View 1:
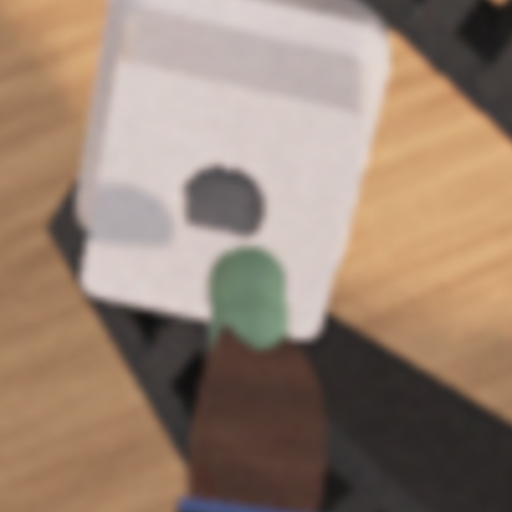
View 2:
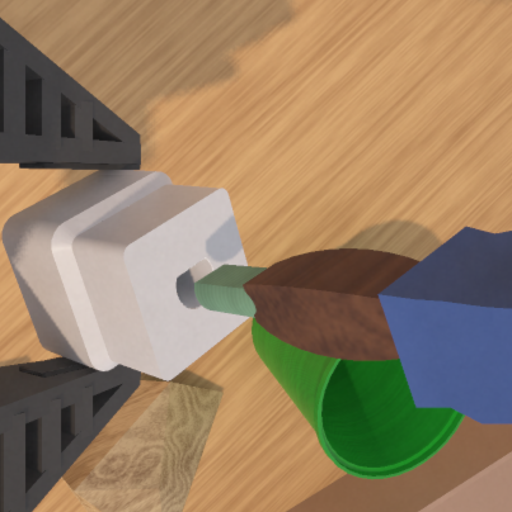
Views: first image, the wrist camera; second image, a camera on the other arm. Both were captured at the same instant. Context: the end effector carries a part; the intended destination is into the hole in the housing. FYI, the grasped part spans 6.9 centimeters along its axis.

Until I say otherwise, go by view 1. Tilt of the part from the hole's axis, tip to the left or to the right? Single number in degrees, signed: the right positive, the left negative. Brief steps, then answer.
Tip at (247, 276)
20 mm back along its center line: (255, 477)
If it were straight, that would be at (233, 436)
The difference has a component of 26.3 px to the right
At about 16.78 px/mm, that's 26.3 / 16.78 = 1.6 mm
Its tail end leans asin(1.6 / 20) = 5° that way, so its tip points to the left
Answer: -5

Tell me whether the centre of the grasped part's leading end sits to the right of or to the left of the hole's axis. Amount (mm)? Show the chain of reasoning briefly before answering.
Tip at (247, 276), hole at (221, 207)
Gap along the axis ≈ 5.5 mm
Pushed straight in, it lands at (250, 238)
Its miss has a component of 31.9 px to the right
Scale that way ≈ 14.9 px/mm
Offset = 31.9 / 14.9 = 2.1 mm
Answer: 2.1 mm right

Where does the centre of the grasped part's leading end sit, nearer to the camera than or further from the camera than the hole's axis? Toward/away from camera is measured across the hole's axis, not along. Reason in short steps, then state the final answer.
View 1: tip at (247, 276), hole at (221, 207)
View 2: tip at (213, 285), hole at (196, 282)
Let g be the gap along the axis, d the offset away from view 1's camera, and s the offset to the right in view 1
s ≈ 2.1 mm
In view 1 it looks 4.2 mm out along the axis: 0.43 g + 0.9 d - 0.01 s = 4.2
In view 2 it looks 1.8 mm out along the axis: 0.71 g - 0.48 d - 0.52 s = 1.8
Solving: g = 5.5 mm, d = 2.1 mm
Answer: Further

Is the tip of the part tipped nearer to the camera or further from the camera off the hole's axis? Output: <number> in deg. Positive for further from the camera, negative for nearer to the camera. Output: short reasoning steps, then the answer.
Tip at (247, 276)
20 mm back along its center line: (255, 477)
If it were straight, that would be at (233, 436)
The difference has a component of 41.0 px further from the camera
At about 14.48 px/mm, that's 41.0 / 14.48 = 2.8 mm
Its tail end leans asin(2.8 / 20) = 8° that way, so its tip points nearer to the camera
Answer: -8
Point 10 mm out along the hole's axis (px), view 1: (213, 277)
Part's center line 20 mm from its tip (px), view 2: (359, 303)
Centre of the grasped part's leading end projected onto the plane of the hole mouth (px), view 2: (177, 278)

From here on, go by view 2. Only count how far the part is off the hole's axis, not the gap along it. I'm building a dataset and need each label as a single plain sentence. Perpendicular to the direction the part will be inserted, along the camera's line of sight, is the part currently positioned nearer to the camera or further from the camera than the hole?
It is positioned nearer to the camera.

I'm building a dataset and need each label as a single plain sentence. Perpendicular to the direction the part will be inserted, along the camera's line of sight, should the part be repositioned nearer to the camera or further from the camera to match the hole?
It should be repositioned further from the camera.
